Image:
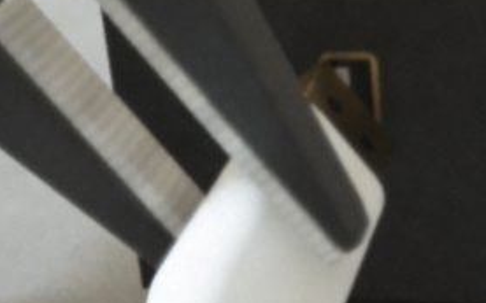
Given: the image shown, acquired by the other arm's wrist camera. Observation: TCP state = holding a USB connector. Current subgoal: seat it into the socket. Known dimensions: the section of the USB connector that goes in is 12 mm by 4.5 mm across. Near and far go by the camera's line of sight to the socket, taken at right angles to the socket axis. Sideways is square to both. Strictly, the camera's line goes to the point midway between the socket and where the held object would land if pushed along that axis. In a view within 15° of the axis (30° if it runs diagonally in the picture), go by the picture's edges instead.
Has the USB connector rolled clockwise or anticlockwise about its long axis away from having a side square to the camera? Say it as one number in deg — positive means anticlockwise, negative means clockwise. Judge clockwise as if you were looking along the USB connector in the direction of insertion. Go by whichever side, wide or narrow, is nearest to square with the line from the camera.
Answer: -26
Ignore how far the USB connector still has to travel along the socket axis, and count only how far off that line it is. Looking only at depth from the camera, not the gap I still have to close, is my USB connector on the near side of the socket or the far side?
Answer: It's on the near side.
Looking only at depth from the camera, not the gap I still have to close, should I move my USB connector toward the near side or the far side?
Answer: Toward the far side.
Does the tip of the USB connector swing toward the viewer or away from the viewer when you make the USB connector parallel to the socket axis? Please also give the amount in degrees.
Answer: Away, 2°
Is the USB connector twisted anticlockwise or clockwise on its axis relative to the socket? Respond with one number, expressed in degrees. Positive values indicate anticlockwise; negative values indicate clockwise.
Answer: 35
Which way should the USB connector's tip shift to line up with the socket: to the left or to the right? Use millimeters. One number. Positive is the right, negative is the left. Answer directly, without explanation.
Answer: 1
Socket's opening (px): (351, 112)
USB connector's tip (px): (346, 112)
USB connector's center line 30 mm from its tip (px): (273, 256)
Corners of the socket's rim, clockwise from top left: (324, 58), (370, 58), (378, 165), (333, 164)
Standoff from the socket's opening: 3 mm
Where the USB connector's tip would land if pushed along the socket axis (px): (351, 101)
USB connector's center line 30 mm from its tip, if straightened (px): (277, 246)
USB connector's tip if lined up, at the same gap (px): (346, 123)
